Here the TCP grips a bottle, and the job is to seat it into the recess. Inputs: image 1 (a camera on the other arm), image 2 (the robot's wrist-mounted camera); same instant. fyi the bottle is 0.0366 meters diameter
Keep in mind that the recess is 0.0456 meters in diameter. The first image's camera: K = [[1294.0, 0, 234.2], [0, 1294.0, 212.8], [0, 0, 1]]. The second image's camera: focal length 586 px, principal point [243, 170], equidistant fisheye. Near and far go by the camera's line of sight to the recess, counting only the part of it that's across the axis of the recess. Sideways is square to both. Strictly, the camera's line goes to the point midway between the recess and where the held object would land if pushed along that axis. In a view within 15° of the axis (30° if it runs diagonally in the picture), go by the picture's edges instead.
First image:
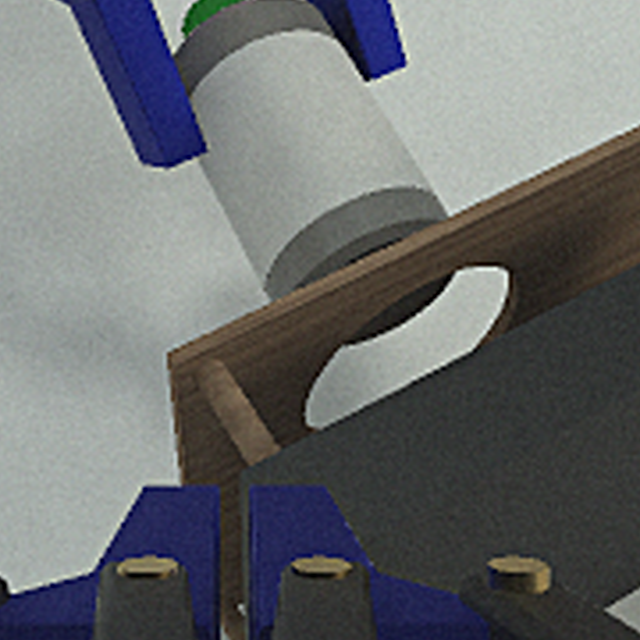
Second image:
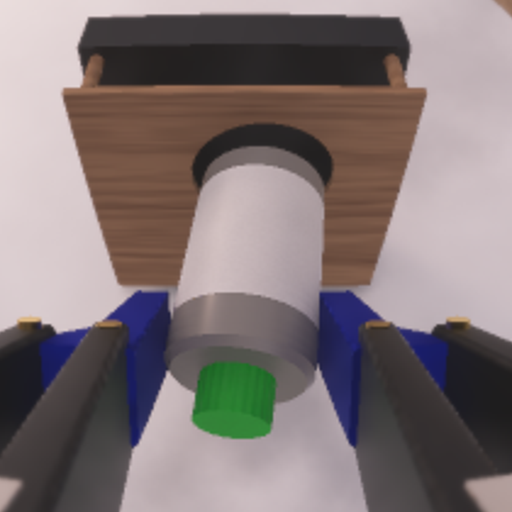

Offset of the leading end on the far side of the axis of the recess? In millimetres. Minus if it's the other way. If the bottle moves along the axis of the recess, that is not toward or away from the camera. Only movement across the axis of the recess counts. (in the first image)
-4.7
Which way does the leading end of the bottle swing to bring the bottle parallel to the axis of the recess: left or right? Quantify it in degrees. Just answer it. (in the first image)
right, 7 deg
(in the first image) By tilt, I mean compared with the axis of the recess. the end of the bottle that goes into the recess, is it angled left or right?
left
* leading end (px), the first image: [378, 293]
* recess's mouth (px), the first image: [404, 346]
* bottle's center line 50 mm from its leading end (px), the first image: [268, 100]
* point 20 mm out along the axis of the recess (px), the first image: [344, 268]
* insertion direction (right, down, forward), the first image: [0.49, 0.68, -0.55]
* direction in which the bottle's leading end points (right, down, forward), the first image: [0.39, 0.75, -0.54]
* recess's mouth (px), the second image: [262, 175]
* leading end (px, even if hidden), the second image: [263, 186]
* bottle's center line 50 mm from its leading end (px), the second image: [244, 331]
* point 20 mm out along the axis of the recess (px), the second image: [264, 225]
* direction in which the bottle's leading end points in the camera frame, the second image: [0.12, -0.70, 0.71]
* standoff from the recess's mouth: 9.1 mm
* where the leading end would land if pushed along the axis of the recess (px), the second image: [263, 164]
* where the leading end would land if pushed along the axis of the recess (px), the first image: [407, 330]
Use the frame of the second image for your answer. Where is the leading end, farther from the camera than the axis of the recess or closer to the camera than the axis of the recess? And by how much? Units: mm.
closer, 5.1 mm
